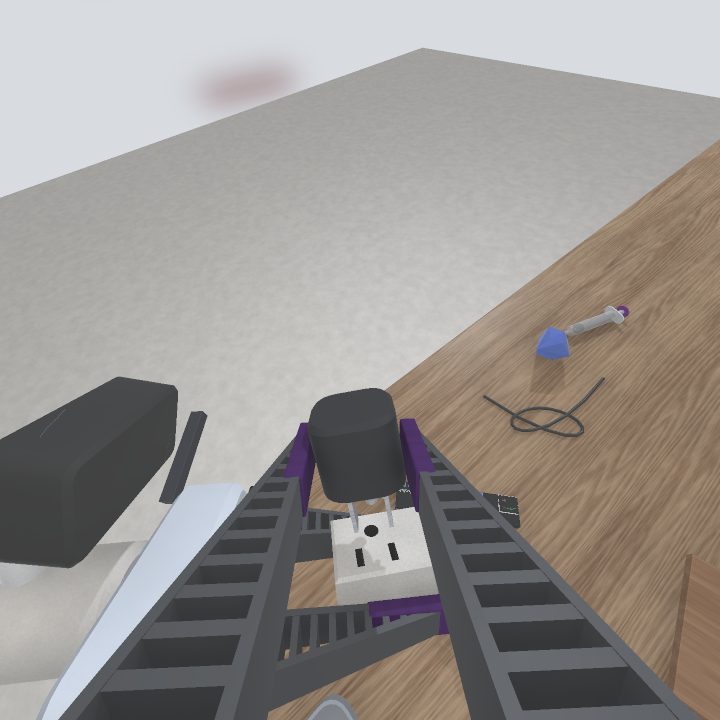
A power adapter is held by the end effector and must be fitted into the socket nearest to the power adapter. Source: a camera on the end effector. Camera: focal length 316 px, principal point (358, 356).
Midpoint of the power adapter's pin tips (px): (372, 512)
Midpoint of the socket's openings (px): (374, 542)
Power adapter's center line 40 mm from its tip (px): (353, 420)
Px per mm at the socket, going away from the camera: 2.2
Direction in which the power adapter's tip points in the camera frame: [0.18, 0.94, 0.30]
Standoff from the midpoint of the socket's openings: 13 mm
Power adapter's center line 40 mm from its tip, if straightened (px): (366, 418)
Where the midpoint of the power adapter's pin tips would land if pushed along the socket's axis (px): (374, 540)
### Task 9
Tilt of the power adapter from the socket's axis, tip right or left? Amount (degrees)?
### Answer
Right, 7°
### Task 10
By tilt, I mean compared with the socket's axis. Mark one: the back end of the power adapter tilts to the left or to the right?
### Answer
left
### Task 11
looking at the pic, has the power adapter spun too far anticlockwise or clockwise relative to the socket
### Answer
clockwise
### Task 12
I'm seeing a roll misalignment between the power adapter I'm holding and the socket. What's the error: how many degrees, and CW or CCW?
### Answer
7° CW
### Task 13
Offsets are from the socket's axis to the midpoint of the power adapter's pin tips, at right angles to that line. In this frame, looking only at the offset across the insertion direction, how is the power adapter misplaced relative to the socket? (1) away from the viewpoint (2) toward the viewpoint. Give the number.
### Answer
1
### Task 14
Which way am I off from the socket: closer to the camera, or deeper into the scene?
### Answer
Deeper into the scene.
